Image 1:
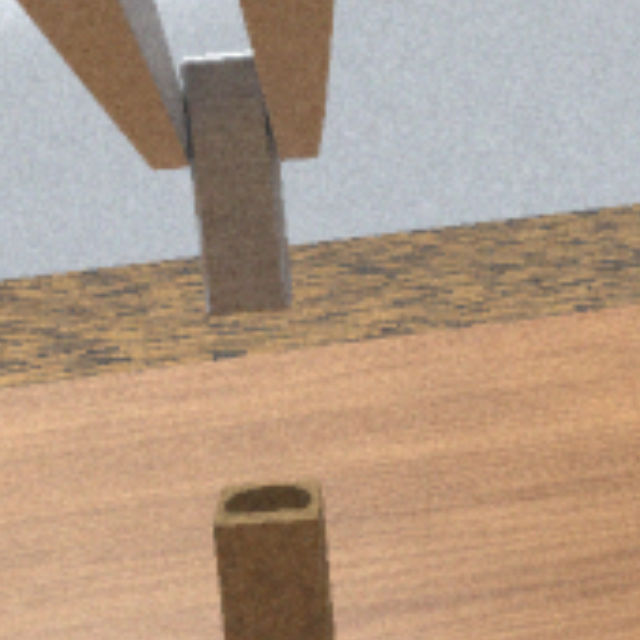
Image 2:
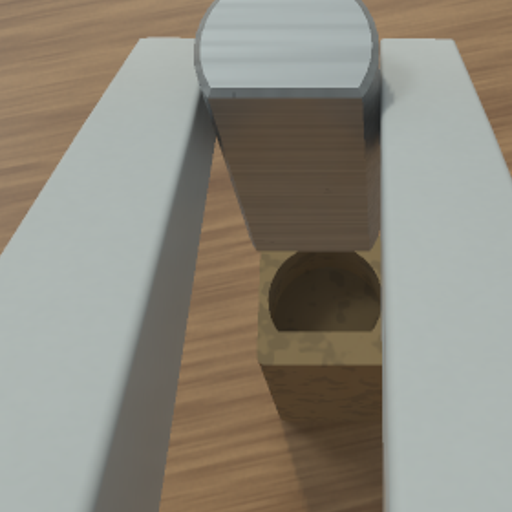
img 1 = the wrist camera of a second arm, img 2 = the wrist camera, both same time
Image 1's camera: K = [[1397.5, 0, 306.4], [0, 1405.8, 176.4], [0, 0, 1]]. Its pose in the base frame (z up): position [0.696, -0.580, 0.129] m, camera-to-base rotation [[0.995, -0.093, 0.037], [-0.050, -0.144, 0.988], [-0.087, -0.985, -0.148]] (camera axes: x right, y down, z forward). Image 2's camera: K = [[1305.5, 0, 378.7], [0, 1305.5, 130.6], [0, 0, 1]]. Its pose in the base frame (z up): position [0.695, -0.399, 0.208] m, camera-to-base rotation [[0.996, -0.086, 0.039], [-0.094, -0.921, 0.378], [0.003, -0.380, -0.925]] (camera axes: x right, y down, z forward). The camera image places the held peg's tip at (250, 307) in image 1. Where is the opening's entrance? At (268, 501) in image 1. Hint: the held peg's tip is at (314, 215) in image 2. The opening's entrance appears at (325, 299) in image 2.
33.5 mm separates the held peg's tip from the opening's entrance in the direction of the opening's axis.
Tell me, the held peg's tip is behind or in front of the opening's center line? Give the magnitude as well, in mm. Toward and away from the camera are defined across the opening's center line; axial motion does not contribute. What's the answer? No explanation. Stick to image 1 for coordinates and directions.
0 mm
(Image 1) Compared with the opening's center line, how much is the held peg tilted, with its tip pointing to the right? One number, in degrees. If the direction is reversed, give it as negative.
1
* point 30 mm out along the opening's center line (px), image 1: (252, 328)
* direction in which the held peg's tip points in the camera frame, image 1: [0.10, 0.98, 0.15]
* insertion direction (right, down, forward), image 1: [0.09, 0.99, 0.15]
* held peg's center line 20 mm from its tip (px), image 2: (302, 147)
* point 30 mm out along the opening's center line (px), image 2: (315, 227)
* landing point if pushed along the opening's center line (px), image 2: (325, 297)
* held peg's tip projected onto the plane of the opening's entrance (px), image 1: (268, 501)
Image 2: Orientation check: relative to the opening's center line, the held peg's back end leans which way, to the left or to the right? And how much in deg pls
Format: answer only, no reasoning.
left, 1°
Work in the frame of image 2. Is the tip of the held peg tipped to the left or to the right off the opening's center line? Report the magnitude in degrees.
right, 1°
